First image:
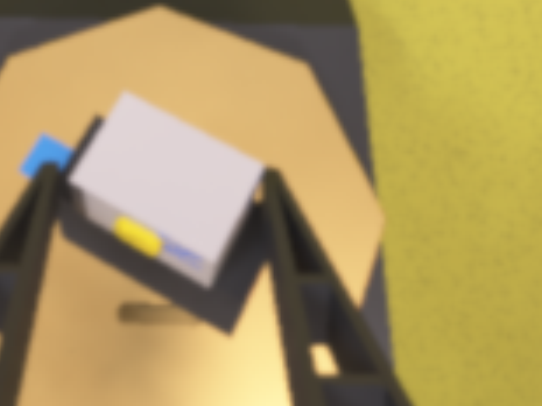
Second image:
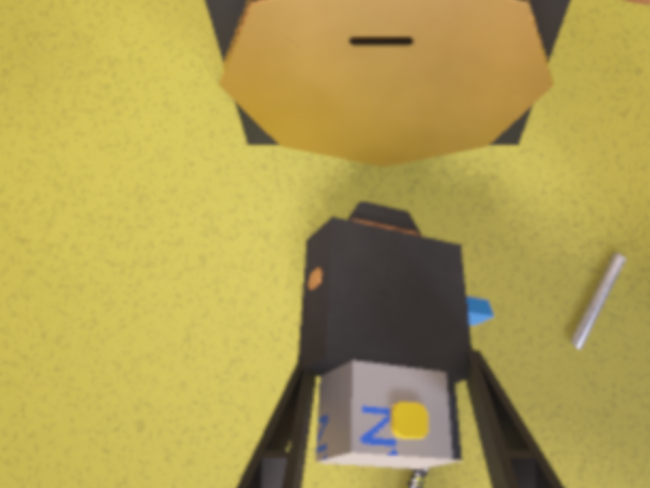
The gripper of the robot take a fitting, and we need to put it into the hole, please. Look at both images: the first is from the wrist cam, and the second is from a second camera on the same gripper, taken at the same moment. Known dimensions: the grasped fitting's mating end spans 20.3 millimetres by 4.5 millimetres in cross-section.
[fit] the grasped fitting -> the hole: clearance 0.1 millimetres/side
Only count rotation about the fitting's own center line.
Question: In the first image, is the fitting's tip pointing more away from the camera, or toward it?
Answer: Away
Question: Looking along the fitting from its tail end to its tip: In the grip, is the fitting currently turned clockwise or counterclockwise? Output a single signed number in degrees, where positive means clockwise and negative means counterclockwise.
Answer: 27.6
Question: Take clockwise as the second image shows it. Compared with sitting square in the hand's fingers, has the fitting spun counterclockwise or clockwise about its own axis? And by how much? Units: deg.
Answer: 27.6° clockwise
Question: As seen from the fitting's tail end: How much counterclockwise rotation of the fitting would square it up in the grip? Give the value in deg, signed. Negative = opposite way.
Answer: 27.6
